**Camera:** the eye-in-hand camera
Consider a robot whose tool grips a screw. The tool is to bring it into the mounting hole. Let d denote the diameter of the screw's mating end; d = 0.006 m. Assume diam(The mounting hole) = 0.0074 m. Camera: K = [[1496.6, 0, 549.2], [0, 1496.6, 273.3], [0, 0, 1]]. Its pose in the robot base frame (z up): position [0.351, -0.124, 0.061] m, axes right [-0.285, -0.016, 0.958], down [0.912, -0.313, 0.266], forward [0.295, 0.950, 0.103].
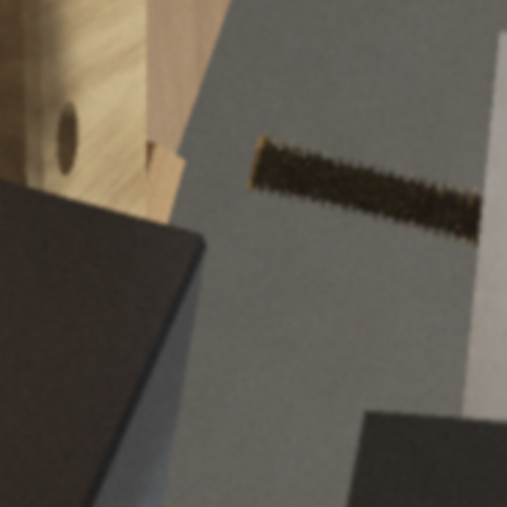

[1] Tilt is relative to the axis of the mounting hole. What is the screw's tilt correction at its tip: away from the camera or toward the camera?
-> The tip needs 4.6° away from the camera.
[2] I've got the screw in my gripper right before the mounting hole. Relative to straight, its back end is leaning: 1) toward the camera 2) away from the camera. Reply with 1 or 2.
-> 2
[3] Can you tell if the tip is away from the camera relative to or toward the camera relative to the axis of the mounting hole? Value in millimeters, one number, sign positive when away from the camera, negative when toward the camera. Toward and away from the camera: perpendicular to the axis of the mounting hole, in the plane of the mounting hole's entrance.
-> -2.7
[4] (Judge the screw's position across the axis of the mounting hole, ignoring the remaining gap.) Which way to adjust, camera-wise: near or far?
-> Far.
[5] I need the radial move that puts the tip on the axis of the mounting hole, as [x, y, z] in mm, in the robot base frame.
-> [-0.1, 2.8, 0.0]
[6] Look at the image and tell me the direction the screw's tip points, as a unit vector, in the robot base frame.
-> [0.02, -0.03, -1.00]
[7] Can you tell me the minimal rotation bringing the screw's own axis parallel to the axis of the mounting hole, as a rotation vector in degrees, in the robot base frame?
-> [2, -11, 0]
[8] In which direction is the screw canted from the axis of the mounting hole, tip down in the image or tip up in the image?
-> Up
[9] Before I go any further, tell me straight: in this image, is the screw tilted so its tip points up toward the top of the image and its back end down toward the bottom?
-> Yes
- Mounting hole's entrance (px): [67, 138]
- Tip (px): [255, 162]
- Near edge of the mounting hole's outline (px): [56, 137]
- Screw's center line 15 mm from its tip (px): [407, 201]
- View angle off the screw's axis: 85.5°
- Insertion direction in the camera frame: [-1.00, -0.08, -0.04]
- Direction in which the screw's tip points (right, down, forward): [-0.96, -0.24, -0.13]
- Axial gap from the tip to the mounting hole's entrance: 18.7 mm
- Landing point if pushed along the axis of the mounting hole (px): [59, 146]
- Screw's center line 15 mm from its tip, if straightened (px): [411, 175]
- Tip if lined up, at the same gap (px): [260, 154]
